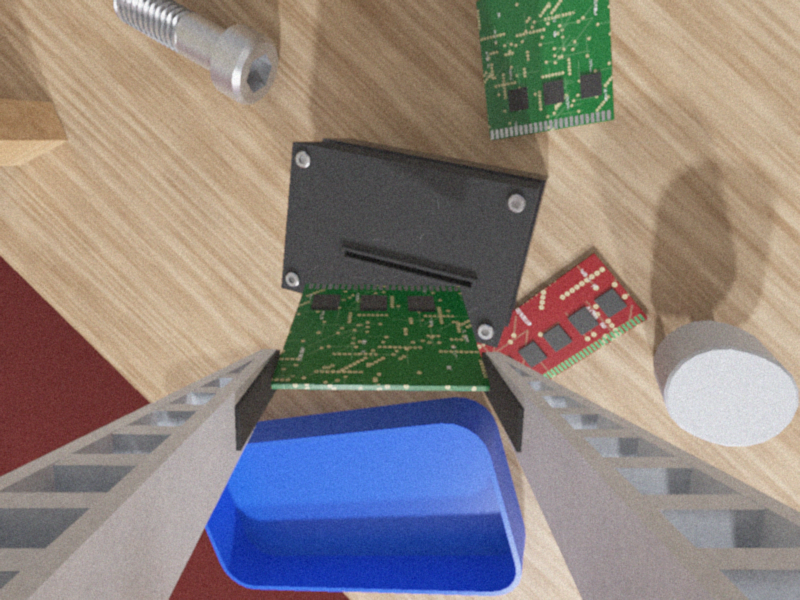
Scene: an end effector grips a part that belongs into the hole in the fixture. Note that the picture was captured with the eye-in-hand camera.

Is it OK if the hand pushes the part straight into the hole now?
No. Swing the part's rear end 19° to the left and 9° toward the top of the picture, pivoting on its leading end. Turn it 7° clockwise, as seen from its rear end. Then guide it straight in.
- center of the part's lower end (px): (382, 286)
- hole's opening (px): (405, 268)
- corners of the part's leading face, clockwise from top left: (307, 283), (457, 285), (457, 290), (307, 287)
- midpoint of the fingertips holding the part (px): (381, 367)
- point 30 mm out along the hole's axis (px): (377, 290)
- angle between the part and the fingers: 16°
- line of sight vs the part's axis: 25°
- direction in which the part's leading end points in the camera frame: [-0.02, -0.44, 0.90]
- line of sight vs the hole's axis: 22°
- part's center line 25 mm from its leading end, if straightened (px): (352, 310)
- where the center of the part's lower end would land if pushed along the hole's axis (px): (406, 268)
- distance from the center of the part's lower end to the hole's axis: 0.1 mm
